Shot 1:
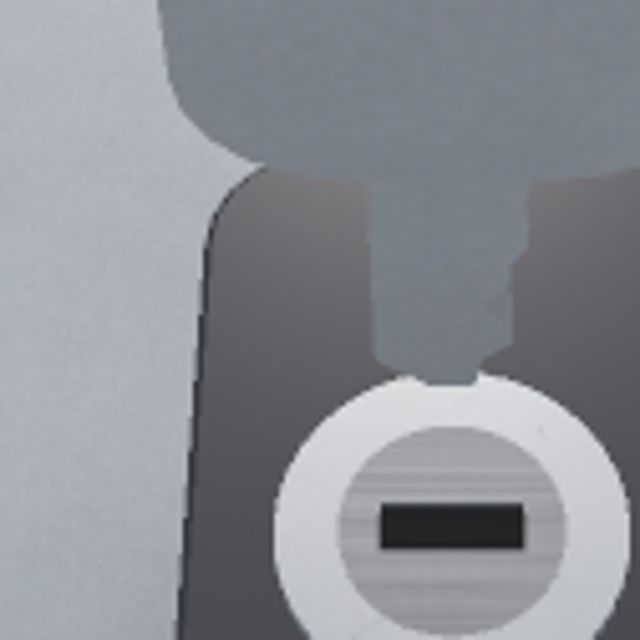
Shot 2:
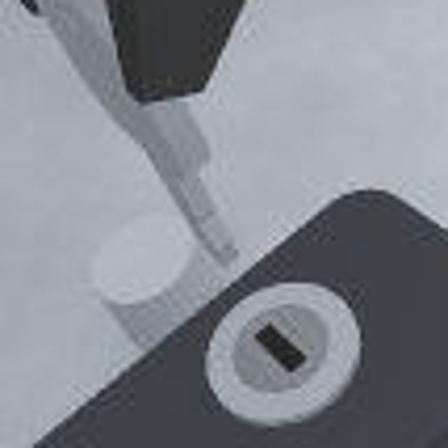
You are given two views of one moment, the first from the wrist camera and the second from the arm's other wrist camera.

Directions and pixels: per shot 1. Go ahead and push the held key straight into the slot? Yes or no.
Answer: Yes. It's lined up and straight, so slide it straight in.
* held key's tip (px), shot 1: (452, 365)
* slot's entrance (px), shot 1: (452, 528)
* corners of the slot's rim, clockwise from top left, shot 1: (379, 504), (524, 504), (525, 552), (378, 552)
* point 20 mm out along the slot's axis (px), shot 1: (452, 369)
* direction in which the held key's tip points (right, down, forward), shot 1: [0.00, 0.64, 0.77]
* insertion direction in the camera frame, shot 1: [0.00, 0.64, 0.77]
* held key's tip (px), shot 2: (226, 256)
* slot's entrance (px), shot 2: (280, 347)
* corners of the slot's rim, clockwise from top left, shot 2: (253, 336), (270, 322), (308, 359), (289, 374)
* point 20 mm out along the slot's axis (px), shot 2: (227, 259)
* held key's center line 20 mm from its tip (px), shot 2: (165, 153)
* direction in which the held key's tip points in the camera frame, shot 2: [0.44, 0.74, 0.50]
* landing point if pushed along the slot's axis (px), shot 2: (280, 347)
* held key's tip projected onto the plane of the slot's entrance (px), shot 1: (452, 528)

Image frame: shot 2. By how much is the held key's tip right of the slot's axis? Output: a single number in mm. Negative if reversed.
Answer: 0
